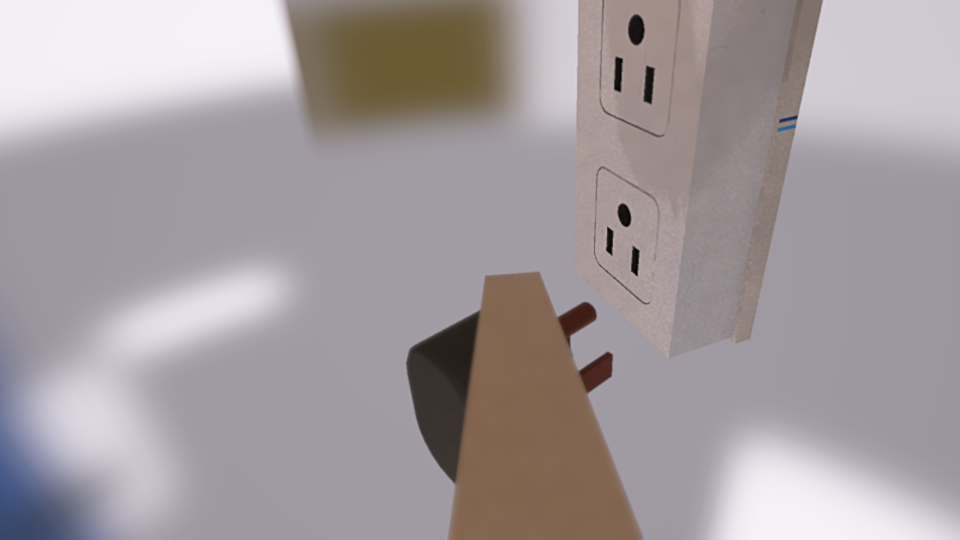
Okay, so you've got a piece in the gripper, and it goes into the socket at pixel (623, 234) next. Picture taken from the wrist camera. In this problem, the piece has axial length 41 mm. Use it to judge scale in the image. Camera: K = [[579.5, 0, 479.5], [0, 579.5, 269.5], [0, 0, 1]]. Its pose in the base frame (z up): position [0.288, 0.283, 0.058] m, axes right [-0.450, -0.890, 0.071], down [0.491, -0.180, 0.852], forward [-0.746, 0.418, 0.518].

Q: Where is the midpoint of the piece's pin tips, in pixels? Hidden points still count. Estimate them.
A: (589, 332)
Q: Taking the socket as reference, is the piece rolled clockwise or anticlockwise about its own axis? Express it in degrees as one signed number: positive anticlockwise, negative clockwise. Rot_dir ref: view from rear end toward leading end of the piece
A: 0
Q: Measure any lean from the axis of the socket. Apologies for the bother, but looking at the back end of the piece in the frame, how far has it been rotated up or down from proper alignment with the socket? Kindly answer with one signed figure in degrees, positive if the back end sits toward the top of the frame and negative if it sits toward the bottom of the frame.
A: -11°
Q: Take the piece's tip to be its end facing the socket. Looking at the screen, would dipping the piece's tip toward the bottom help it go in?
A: Yes
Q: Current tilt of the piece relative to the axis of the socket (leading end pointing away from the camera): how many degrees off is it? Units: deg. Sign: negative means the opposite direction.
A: 13
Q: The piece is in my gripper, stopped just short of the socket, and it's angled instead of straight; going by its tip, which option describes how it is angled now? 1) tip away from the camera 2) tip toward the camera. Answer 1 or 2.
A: 1
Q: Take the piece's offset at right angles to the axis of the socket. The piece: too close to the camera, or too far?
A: Too close
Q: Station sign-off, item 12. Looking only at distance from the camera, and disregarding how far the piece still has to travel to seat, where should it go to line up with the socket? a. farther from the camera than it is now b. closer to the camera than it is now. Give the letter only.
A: a
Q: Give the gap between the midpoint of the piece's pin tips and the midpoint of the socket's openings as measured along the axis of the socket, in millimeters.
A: 27 mm
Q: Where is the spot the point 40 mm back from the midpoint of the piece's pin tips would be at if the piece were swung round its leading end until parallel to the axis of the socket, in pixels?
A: (417, 385)
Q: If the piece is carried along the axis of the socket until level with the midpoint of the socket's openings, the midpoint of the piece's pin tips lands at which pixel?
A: (691, 300)
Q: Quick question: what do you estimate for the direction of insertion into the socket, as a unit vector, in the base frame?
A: [-0.74, -0.67, 0.00]
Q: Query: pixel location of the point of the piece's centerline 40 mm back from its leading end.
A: (444, 424)
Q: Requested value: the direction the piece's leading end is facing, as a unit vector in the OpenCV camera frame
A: [0.78, -0.38, 0.49]
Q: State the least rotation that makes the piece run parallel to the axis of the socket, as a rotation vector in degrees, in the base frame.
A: [-1, 1, 17]
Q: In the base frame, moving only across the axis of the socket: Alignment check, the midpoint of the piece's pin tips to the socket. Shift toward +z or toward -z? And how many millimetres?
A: -z, 4 mm
